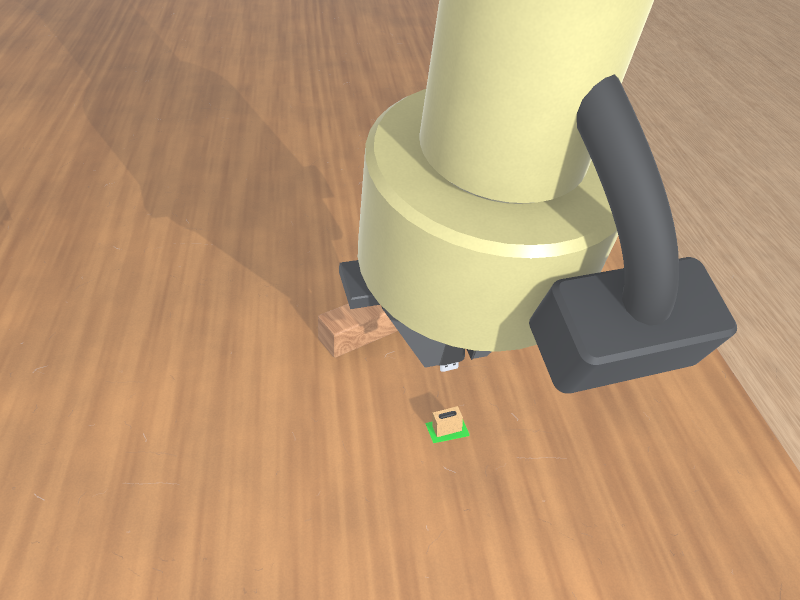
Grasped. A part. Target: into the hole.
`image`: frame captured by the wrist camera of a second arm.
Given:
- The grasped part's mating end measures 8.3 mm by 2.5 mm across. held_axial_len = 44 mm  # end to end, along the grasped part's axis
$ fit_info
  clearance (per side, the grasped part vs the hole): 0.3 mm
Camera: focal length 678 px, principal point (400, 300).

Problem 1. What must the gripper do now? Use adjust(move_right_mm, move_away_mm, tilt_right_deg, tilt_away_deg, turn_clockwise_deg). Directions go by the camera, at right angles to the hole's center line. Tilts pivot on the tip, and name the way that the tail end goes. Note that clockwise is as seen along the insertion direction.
adjust(0.1, -0.2, 0, 0, 0)

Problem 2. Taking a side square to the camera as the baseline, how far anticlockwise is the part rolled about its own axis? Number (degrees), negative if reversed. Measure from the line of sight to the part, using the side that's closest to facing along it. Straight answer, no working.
21
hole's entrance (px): (447, 414)
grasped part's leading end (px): (449, 368)
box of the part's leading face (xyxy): [439, 364, 458, 372]
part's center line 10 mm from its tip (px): (449, 352)
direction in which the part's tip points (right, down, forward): [0.02, 0.74, 0.67]
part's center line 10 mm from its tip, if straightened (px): (449, 352)
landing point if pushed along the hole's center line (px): (447, 414)
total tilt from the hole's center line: 0°
